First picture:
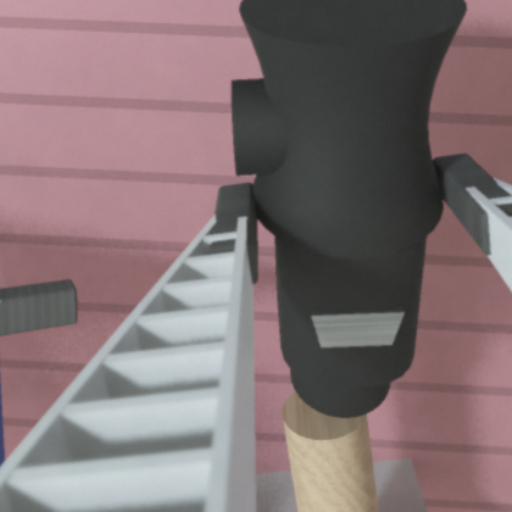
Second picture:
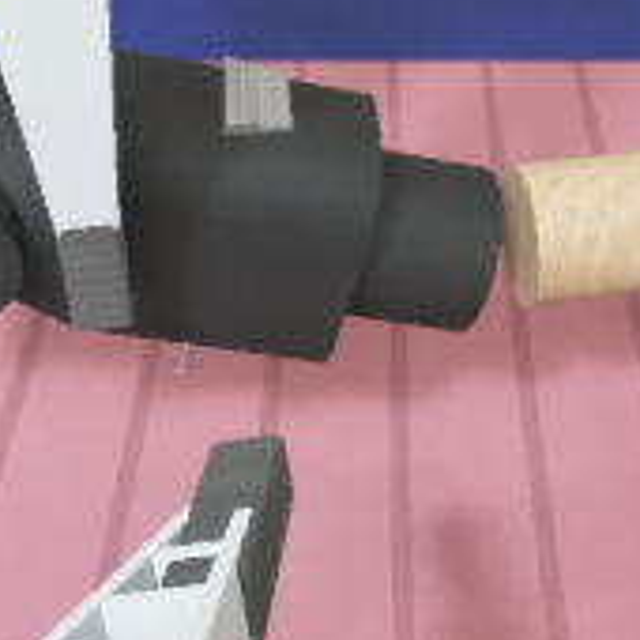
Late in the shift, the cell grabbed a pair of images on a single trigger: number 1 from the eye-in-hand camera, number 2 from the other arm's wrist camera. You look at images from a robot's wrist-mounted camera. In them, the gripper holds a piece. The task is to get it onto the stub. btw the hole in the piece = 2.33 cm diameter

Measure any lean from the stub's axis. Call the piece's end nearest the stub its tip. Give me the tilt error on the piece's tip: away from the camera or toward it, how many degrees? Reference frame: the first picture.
Away from the camera, 15°
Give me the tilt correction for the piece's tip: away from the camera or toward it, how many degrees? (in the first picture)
Toward the camera, 15°
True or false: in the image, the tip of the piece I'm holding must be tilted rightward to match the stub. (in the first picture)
True
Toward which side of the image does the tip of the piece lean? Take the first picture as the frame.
Left
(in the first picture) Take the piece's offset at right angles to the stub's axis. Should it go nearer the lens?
Yes
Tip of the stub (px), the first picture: (323, 409)
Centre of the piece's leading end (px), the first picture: (339, 374)
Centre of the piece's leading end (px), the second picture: (473, 249)
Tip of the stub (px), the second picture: (518, 236)
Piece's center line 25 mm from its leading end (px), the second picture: (318, 225)
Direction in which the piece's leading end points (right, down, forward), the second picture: [0.97, 0.15, 0.21]
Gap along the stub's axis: 5 mm
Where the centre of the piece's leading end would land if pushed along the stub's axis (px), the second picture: (506, 246)
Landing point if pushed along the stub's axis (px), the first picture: (342, 391)
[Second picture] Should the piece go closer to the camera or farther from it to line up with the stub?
Closer
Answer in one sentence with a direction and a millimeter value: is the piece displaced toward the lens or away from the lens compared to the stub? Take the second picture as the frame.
It is displaced 8 mm away from the lens.
